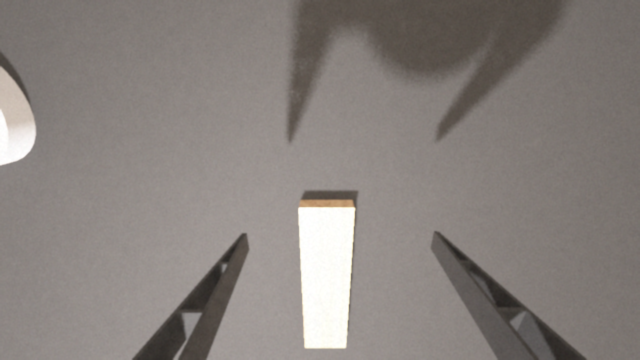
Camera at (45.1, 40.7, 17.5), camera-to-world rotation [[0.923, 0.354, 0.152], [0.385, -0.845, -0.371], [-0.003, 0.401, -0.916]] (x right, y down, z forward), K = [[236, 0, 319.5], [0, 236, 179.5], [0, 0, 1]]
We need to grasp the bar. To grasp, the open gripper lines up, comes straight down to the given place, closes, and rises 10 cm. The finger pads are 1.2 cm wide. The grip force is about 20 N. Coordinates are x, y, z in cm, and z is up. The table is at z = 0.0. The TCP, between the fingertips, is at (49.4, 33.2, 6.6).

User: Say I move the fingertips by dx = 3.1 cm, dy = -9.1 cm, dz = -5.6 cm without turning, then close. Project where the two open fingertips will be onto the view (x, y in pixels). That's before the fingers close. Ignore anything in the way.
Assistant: (270, 285) and (380, 284)

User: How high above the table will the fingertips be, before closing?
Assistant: 1.0 cm

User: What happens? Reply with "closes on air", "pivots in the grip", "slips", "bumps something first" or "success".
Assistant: success
